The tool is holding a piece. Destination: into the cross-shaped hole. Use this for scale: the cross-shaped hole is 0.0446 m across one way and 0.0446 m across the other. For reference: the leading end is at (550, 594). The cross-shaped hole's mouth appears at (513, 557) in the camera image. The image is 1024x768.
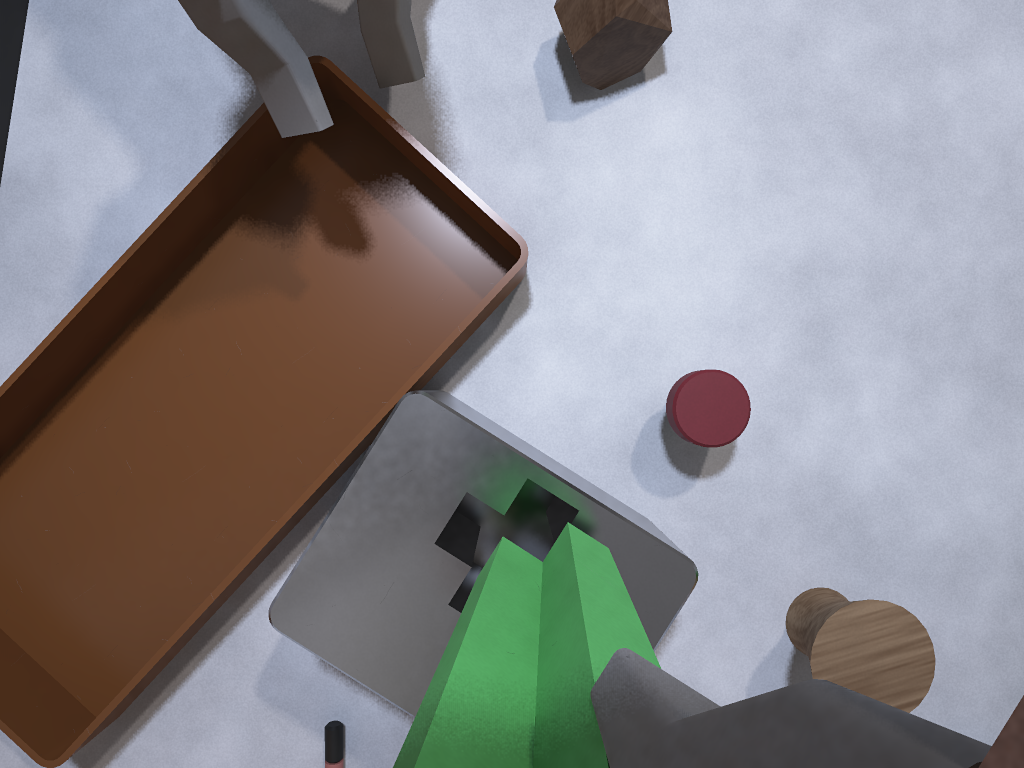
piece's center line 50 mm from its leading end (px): (550, 656)

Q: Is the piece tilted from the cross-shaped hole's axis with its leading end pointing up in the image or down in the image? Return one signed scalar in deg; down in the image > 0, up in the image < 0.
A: 2

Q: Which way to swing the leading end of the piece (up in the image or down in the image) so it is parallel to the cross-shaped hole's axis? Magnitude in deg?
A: up, 2°

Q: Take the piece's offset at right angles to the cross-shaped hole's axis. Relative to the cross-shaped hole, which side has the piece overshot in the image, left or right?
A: Right

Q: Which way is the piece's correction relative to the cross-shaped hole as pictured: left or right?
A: Left

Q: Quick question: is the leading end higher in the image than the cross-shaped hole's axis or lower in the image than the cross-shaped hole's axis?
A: lower

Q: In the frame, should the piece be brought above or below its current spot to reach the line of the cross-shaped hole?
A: Above

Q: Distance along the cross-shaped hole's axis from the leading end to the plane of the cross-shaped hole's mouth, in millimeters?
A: Unclear when looking along the axis: about 4 to 26 mm. A side view would help.
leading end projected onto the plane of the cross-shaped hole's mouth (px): (547, 582)

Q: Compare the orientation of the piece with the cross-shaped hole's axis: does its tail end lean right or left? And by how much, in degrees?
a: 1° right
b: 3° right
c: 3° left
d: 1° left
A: c

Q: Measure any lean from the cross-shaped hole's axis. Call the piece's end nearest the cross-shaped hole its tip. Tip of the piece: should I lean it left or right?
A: Left.
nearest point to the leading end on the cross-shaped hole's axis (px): (513, 568)
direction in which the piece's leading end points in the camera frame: [0.05, 0.04, 1.00]
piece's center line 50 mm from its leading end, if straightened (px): (563, 665)
